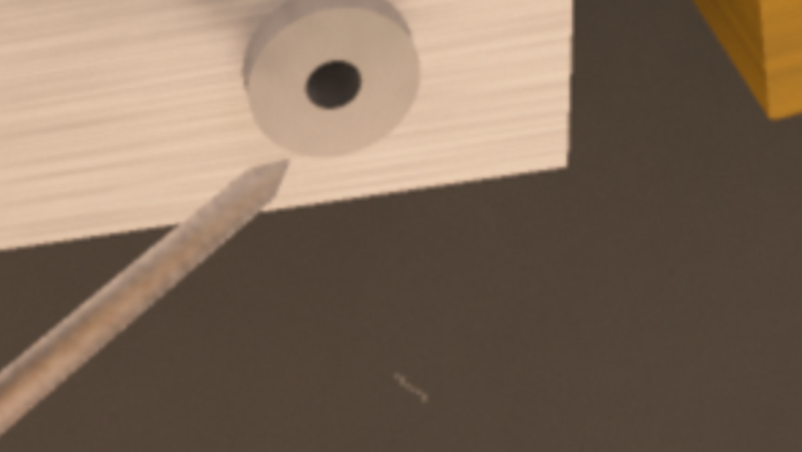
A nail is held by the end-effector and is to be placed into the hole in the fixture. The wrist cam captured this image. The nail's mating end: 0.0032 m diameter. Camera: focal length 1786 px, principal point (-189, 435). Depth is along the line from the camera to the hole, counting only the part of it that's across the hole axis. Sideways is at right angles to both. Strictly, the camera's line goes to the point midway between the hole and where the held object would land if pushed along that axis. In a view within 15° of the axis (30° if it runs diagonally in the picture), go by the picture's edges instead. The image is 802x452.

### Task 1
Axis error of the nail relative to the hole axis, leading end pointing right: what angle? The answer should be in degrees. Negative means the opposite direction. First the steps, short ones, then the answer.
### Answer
Leading end at (287, 161)
30 mm back along its center line: (92, 325)
If it were straight, that would be at (339, 387)
The difference has a component of 223.7 px left
At about 14.46 px/mm, that's 223.7 / 14.46 = 15.5 mm
Its tail end leans asin(15.5 / 30) = 31° that way, so its leading end points right
=> +31
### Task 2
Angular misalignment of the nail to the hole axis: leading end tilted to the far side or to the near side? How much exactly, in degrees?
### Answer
15° to the far side
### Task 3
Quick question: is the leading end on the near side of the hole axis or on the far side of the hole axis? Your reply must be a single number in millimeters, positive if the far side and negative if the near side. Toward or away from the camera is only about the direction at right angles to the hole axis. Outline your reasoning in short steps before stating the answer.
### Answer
Leading end at (287, 161), hole at (333, 85)
Gap along the axis ≈ 7.5 mm
Pushed straight in, it lands at (276, 115)
Its miss has a component of 13.5 px to the far side
Scale that way ≈ 10.21 px/mm
Offset = 13.5 / 10.21 = 1.3 mm
=> +1.3
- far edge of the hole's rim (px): (339, 107)
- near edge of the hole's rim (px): (327, 61)
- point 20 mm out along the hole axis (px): (370, 214)
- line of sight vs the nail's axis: 36°
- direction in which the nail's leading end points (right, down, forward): [0.63, -0.49, 0.61]
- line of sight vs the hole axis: 30°
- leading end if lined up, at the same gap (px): (346, 130)
